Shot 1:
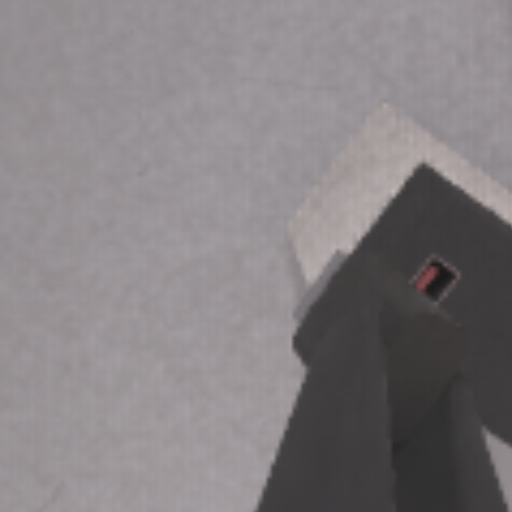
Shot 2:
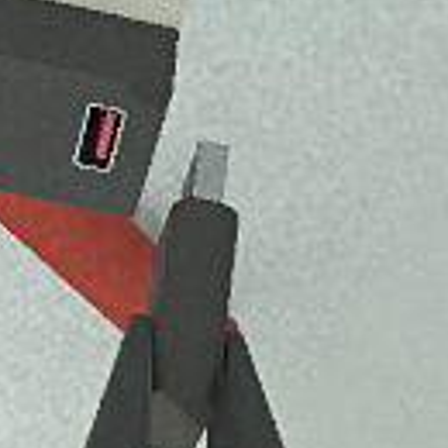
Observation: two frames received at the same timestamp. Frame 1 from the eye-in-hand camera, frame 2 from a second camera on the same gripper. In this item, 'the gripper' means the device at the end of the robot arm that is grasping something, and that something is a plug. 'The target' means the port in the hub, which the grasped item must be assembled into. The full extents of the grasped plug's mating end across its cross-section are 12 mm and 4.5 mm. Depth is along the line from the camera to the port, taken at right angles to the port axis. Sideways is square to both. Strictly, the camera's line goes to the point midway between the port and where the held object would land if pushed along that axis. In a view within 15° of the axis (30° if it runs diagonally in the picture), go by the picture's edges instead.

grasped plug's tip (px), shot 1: (325, 290)
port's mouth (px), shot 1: (421, 297)
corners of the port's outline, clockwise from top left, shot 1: (433, 257), (458, 274), (408, 337), (383, 320)
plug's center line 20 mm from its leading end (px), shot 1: (361, 327)
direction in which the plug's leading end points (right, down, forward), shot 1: [-0.28, -0.26, 0.93]
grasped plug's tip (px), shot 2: (205, 165)
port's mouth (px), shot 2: (99, 138)
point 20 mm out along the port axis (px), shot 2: (85, 237)
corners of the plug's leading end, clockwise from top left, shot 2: (200, 137), (230, 144), (211, 192), (181, 185)
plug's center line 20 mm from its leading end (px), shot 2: (190, 280)
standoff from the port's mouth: 7 mm
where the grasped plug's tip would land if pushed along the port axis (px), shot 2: (208, 133)
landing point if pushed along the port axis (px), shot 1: (319, 273)
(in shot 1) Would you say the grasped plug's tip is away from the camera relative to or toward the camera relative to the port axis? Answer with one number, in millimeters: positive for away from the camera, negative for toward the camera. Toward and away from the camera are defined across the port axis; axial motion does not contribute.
-11
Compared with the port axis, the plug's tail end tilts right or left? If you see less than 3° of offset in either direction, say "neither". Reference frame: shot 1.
right
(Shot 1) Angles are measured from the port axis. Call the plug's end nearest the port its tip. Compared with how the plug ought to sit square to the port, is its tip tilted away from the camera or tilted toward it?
Away from the camera
